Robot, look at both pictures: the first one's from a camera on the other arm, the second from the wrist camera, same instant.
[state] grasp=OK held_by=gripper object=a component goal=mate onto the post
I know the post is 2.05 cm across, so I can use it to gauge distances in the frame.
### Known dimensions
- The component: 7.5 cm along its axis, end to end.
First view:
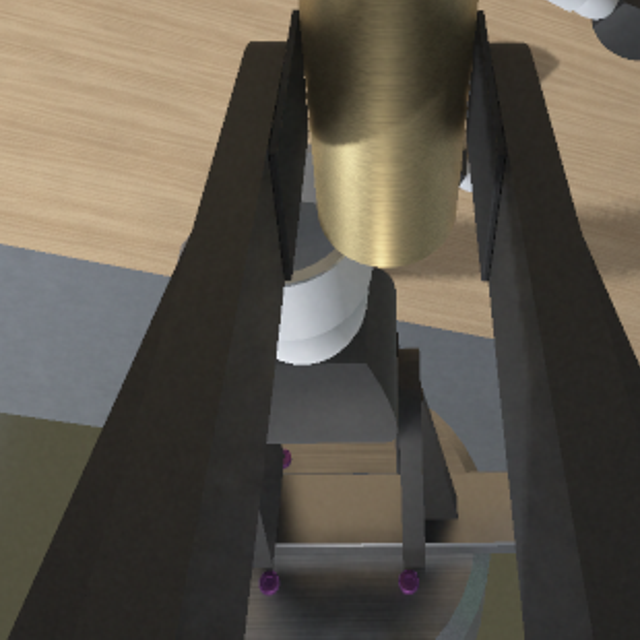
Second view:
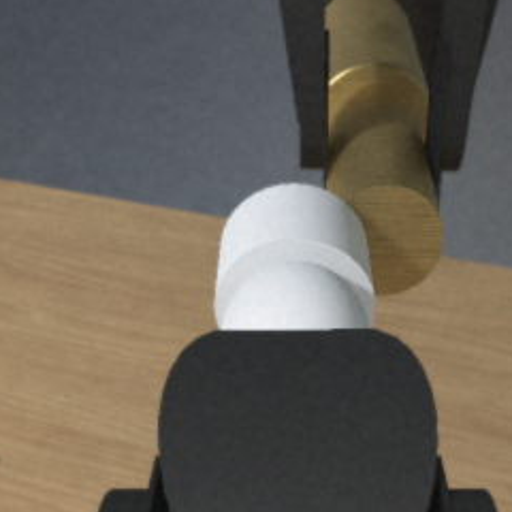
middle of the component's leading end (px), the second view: (294, 252)
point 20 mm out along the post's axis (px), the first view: (386, 278)
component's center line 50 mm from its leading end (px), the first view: (316, 347)
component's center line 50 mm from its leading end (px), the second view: (297, 456)
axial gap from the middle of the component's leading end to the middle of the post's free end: 2.3 mm
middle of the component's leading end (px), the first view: (283, 208)
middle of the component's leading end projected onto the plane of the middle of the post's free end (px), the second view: (294, 246)
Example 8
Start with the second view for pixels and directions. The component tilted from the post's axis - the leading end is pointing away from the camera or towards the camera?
towards
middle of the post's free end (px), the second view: (384, 242)
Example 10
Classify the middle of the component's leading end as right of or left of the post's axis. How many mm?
left, 15.6 mm
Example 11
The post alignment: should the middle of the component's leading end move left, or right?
right
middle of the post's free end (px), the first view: (387, 205)
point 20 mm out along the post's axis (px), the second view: (391, 302)
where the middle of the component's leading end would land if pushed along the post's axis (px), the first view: (282, 199)
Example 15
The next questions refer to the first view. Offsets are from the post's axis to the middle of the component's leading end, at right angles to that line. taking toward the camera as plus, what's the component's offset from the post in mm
-2.7 mm
